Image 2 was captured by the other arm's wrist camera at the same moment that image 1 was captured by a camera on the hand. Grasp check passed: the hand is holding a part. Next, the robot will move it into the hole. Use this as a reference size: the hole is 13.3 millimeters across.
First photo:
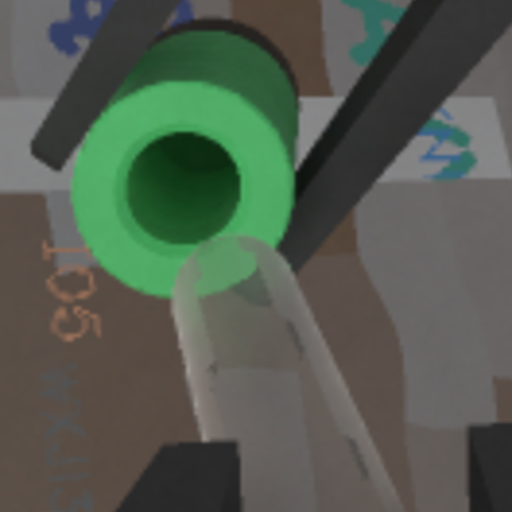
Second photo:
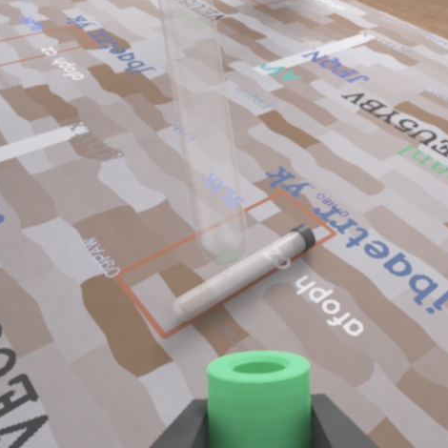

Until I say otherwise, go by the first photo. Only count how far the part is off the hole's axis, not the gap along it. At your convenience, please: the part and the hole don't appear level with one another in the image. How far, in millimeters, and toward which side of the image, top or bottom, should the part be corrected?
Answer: Toward the top, 4 mm
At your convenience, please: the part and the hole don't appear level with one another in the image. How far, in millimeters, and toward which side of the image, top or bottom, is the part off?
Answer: Toward the bottom, 4 mm
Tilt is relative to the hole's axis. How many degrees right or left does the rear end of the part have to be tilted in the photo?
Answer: 8° left.
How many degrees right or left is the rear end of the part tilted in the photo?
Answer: 8° right.
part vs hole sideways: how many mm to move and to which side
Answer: 6 mm, left
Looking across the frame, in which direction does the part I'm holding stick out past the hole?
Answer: To the right.
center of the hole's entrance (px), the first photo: (182, 190)
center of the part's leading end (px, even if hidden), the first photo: (228, 280)
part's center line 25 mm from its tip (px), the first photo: (255, 358)
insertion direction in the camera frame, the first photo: [-0.08, -0.04, 1.00]
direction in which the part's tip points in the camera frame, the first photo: [-0.22, -0.05, 0.97]
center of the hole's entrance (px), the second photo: (258, 364)
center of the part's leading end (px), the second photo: (226, 263)
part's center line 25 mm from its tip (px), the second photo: (210, 160)
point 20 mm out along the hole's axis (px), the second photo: (257, 283)
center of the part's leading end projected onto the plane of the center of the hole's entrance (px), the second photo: (228, 366)
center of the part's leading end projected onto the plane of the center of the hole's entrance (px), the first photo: (239, 220)
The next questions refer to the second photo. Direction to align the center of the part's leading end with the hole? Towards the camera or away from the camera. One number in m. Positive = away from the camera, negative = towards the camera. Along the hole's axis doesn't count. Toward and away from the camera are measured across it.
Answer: 0.001
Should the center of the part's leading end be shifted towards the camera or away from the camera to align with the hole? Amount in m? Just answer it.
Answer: 0.001 m away
